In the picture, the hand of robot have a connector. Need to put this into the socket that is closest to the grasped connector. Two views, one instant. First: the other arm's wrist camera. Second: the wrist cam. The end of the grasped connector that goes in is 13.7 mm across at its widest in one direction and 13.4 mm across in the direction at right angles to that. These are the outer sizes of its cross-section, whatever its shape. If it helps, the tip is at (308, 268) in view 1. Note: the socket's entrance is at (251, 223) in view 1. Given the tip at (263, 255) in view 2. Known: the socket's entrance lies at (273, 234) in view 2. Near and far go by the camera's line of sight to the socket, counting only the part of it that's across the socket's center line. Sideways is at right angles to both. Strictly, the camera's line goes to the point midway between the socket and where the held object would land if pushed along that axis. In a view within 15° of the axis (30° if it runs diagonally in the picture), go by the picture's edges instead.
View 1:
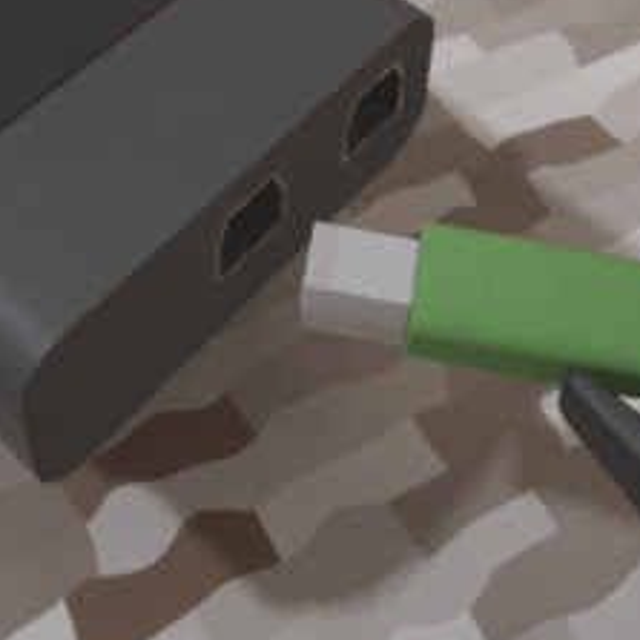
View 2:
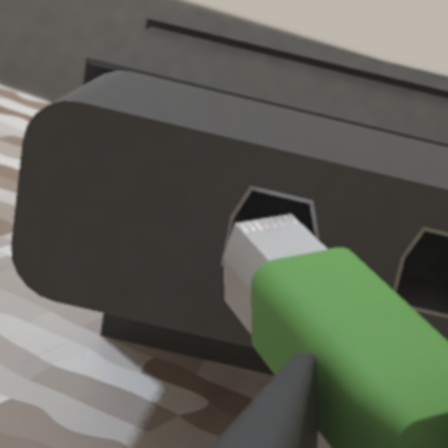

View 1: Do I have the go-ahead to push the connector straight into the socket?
No. Swing the connector's back end 27.2° toward the bottom of the picture and 15.7° nearer to the camera, pivoting on its tip. Twist it 12.2° clockwise, as seen from its back end. Then push it straight in.
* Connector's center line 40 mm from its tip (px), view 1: (573, 317)
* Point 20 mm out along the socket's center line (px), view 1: (349, 301)
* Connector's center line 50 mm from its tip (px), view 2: (413, 420)
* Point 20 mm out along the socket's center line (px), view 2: (255, 274)
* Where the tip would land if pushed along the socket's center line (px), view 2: (273, 233)
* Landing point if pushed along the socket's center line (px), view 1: (251, 222)
